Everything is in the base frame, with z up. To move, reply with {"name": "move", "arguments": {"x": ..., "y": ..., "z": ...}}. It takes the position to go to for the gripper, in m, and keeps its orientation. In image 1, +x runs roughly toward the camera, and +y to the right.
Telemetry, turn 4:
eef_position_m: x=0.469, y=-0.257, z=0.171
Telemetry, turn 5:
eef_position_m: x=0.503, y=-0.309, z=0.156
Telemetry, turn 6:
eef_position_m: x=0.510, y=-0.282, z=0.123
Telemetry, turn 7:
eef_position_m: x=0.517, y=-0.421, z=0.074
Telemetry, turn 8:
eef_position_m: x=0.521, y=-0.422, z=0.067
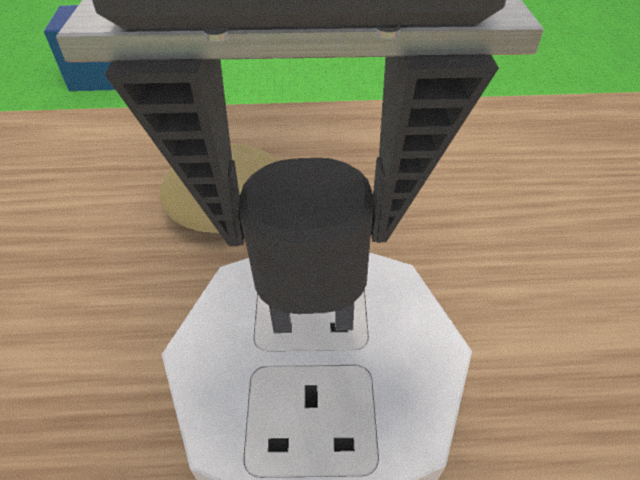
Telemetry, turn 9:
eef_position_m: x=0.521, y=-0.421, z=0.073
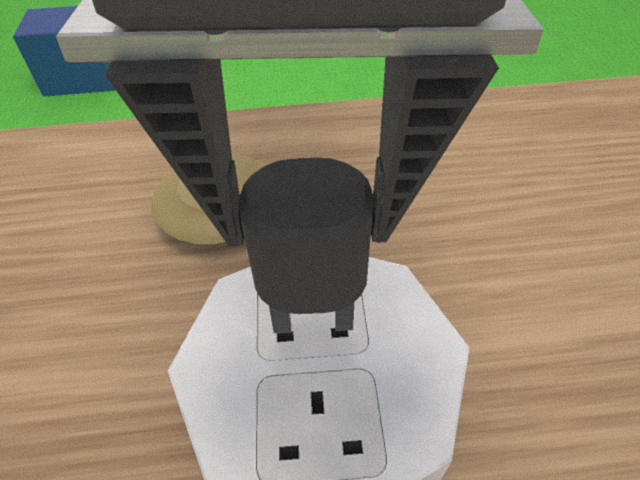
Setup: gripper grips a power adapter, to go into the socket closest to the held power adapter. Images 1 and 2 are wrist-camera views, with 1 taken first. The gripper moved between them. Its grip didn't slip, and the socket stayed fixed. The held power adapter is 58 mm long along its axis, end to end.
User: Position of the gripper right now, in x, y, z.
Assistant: x=0.521, y=-0.421, z=0.073
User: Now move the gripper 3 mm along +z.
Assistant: {"name": "move", "arguments": {"x": 0.521, "y": -0.421, "z": 0.076}}
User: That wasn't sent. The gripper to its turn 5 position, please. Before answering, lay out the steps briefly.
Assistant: Now at x=0.521, y=-0.421, z=0.073
Move by x=-0.018, y=0.112, z=0.083
x: 0.521 - 0.018 = 0.503
y: -0.421 + 0.112 = -0.309
z: 0.073 + 0.083 = 0.156
Final answer: {"name": "move", "arguments": {"x": 0.503, "y": -0.309, "z": 0.156}}
